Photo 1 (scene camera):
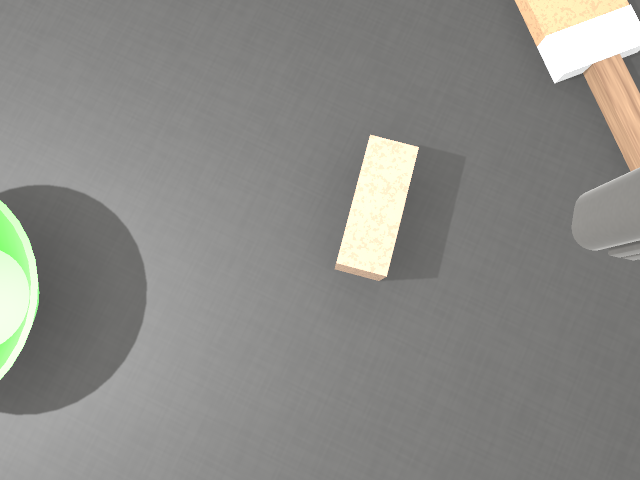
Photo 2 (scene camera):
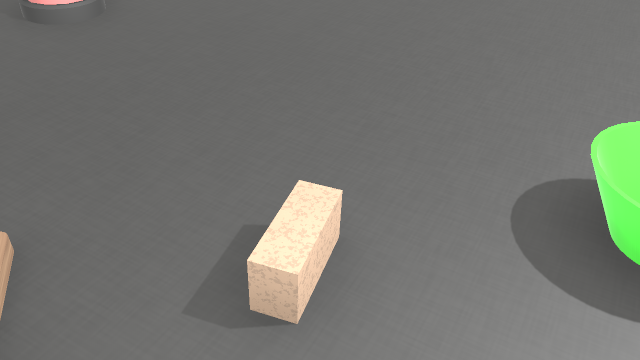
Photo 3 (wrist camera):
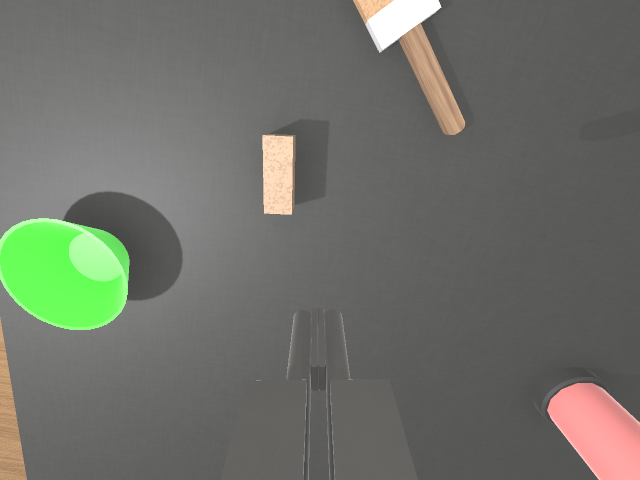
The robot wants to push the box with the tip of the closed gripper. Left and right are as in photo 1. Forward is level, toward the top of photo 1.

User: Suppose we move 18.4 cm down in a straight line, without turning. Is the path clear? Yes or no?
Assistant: Yes
